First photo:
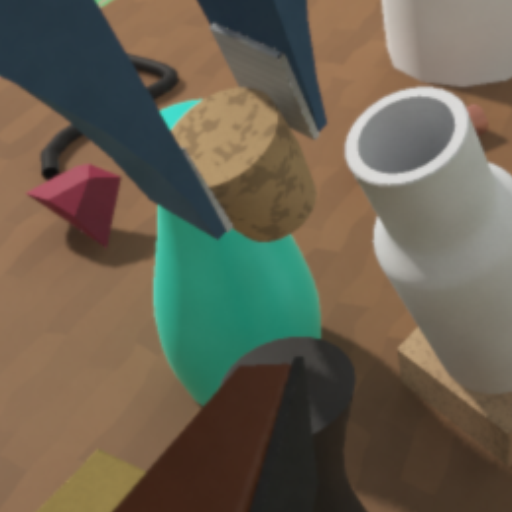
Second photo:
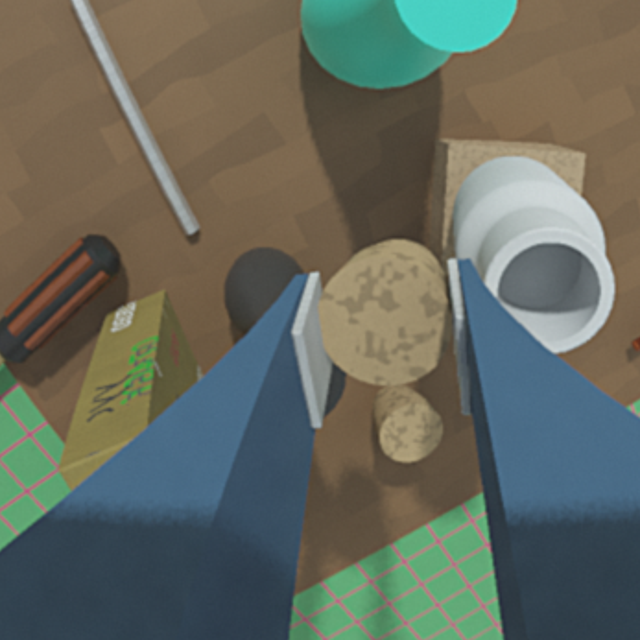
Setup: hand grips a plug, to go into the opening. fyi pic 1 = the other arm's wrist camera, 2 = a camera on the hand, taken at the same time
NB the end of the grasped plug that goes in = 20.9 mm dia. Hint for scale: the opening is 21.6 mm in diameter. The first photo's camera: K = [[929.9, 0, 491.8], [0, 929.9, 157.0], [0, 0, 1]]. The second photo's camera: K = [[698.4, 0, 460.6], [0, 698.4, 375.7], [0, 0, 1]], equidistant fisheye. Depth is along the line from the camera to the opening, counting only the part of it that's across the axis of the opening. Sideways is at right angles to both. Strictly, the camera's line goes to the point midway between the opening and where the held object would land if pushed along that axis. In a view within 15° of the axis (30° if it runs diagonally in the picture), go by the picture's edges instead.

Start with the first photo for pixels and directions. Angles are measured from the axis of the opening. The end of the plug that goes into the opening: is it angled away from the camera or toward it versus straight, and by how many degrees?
Away from the camera, 2°
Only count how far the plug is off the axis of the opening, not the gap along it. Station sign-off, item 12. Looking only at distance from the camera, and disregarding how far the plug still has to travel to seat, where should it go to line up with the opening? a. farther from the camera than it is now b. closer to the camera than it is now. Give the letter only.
a
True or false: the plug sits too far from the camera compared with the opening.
False
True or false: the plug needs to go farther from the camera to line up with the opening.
True
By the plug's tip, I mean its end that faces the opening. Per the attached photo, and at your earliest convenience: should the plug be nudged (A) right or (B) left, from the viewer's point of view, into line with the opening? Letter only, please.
A
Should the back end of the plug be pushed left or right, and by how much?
Right, 3°
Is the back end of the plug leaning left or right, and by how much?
Left, 3°
